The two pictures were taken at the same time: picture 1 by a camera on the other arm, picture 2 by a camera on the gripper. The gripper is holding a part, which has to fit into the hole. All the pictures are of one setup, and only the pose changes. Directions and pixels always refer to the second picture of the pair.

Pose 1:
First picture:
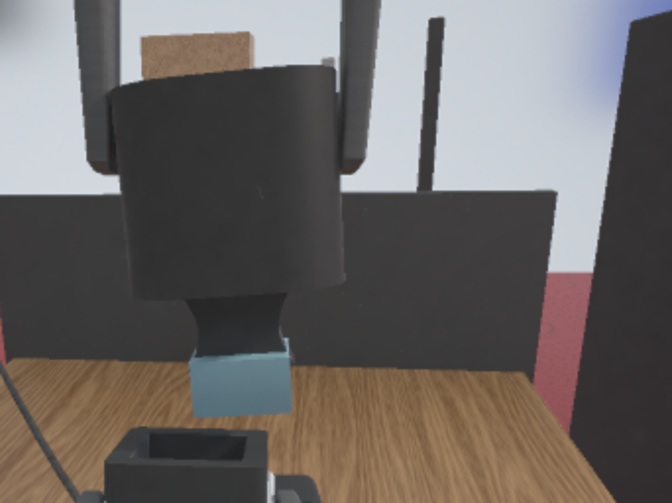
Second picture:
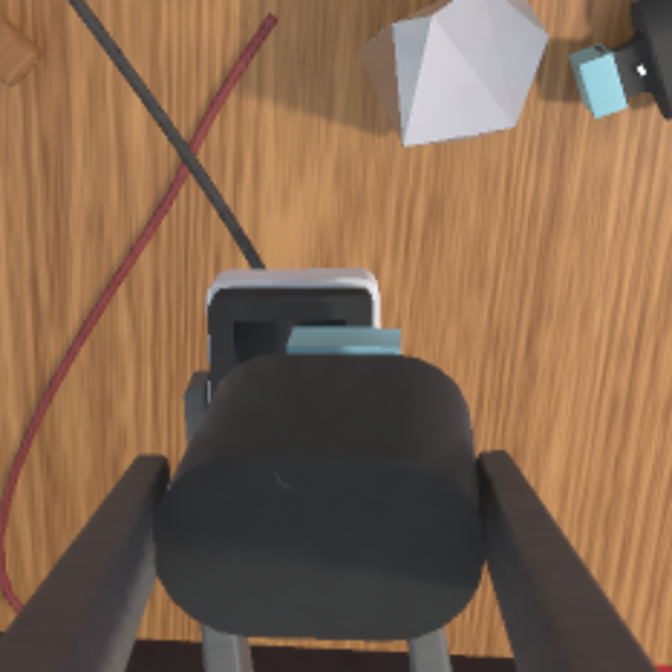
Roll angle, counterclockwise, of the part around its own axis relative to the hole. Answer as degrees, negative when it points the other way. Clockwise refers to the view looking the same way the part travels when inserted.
0
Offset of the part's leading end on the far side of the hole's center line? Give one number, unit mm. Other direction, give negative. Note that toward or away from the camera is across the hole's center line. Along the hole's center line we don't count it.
-3.3
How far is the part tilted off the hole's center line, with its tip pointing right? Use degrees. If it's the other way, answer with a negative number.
+4
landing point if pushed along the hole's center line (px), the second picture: [347, 364]
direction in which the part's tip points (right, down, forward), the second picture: [0.07, -0.25, 0.96]

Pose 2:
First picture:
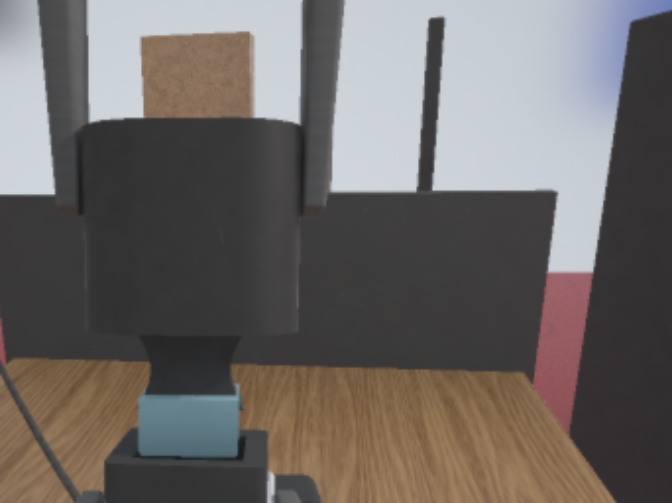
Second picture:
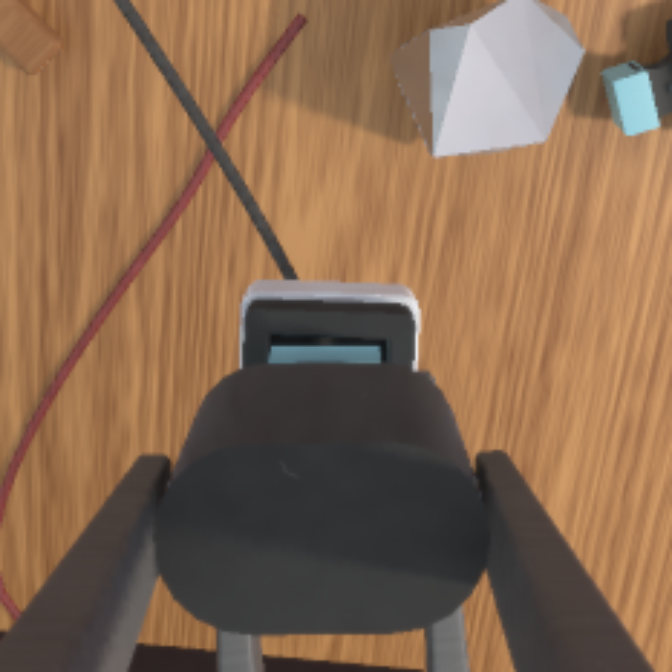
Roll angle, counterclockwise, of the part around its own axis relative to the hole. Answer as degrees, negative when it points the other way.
+3
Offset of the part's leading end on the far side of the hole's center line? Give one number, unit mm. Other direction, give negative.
+0.2
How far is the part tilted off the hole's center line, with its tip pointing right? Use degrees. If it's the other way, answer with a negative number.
0
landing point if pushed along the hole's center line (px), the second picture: [326, 396]
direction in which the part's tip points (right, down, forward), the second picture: [-0.01, -0.18, 0.98]

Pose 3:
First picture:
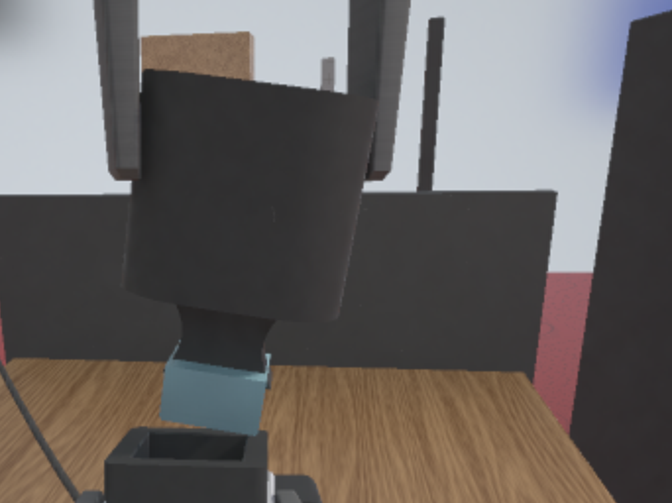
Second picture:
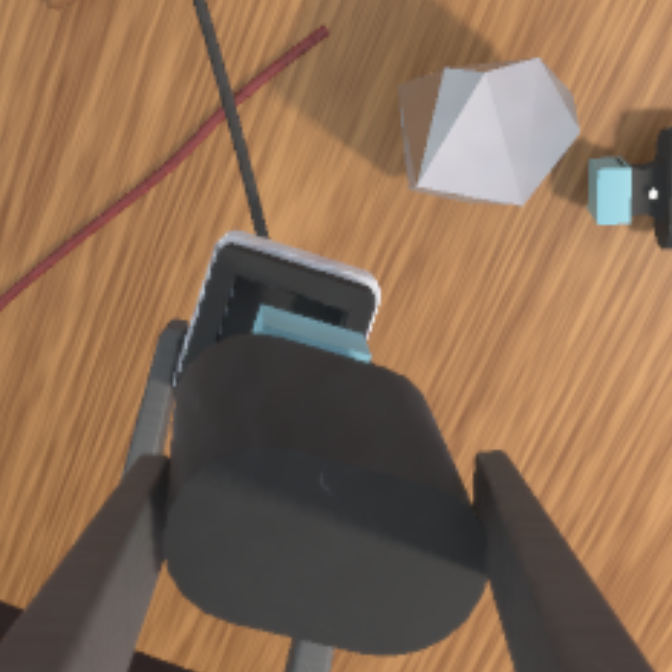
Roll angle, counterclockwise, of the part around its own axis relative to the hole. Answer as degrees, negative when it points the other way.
-1
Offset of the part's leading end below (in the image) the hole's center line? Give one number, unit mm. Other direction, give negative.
+1.8
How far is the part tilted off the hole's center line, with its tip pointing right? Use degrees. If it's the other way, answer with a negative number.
-5
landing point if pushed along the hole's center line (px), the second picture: [295, 357]
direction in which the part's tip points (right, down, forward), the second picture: [-0.11, -0.30, 0.95]
